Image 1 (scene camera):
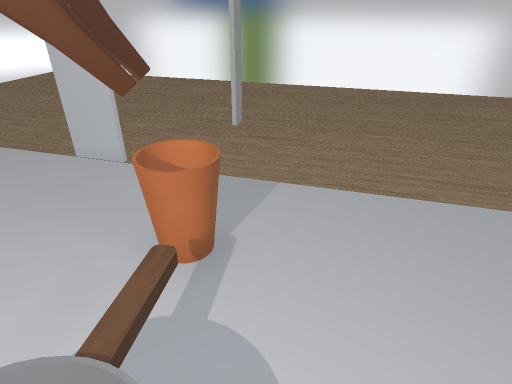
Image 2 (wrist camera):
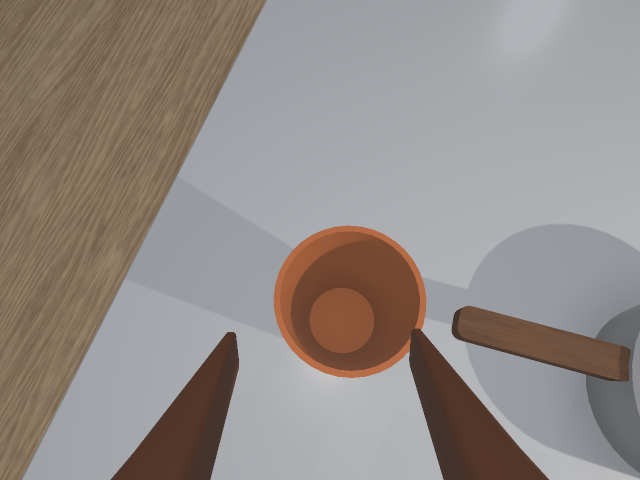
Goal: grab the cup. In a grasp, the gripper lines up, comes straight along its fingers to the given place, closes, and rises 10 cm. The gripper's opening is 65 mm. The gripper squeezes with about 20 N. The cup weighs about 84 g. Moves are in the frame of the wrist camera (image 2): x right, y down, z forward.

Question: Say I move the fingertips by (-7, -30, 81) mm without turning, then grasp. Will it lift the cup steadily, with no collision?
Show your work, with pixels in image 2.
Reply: Open fingertips: (253, 258) and (367, 256)
Their height above the table: 109 mm
Way in: clear.
The fingers overlap it by 11 mm from their tips.
Width at the pads: 17 mm
Once gripped, the pads press on it about 10° from head-on.
Weight: about 84 g
Center of mass: (344, 311)
The pads can hold that.
Answer: Yes

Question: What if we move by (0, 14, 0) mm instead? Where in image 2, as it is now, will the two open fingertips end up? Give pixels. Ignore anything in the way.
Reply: (237, 386) and (410, 383)

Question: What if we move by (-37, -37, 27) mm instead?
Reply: (164, 249) and (312, 247)

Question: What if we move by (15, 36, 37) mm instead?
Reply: (285, 405) and (425, 403)

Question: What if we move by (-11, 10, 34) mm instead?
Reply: (228, 351) and (369, 348)

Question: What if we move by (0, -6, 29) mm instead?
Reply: (250, 318) and (396, 315)

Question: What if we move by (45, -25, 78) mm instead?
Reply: (344, 267) and (460, 265)

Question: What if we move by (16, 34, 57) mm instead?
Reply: (289, 386) and (416, 384)

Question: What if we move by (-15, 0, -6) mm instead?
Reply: (193, 351) and (373, 348)
